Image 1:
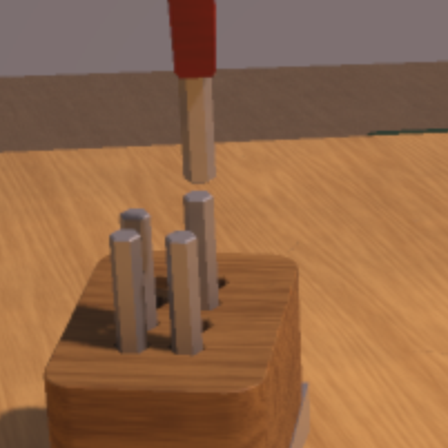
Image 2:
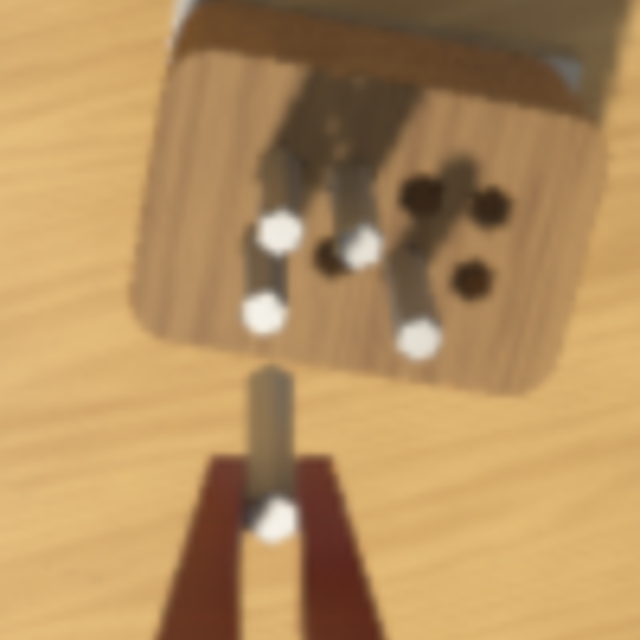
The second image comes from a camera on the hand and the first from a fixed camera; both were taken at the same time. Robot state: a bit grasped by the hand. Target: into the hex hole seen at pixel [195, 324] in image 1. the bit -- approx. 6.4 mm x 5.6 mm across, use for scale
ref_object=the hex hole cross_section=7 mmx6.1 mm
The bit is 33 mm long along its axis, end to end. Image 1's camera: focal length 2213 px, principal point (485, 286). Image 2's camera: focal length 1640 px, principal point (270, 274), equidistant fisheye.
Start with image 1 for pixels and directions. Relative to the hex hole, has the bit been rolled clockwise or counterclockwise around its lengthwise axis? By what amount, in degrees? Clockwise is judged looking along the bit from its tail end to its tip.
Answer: Can't tell exactly from this view: somewhere between 2 degrees clockwise and 30 degrees counterclockwise. I'd look again from closer, or from another side.

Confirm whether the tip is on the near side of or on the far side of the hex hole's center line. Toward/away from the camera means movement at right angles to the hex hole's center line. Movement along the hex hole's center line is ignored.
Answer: Near side

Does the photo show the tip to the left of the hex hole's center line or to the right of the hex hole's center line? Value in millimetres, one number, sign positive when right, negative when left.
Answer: +2.5

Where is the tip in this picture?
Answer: (199, 178)

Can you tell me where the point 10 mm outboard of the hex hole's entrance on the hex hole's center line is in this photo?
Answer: (193, 281)

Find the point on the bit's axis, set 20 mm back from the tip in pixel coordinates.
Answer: (194, 84)

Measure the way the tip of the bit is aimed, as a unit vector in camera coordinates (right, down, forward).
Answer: [-0.01, 0.90, 0.44]

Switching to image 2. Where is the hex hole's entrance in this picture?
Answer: (335, 256)

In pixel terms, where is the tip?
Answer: (270, 384)

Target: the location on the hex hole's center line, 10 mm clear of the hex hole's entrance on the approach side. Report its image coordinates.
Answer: (338, 282)

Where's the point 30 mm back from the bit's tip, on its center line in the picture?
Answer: (270, 506)

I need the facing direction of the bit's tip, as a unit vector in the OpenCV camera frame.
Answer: [0.00, -0.37, 0.93]

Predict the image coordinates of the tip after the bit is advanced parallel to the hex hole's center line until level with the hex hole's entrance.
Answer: (270, 273)

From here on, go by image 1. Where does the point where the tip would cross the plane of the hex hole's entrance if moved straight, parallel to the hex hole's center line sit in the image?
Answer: (208, 344)
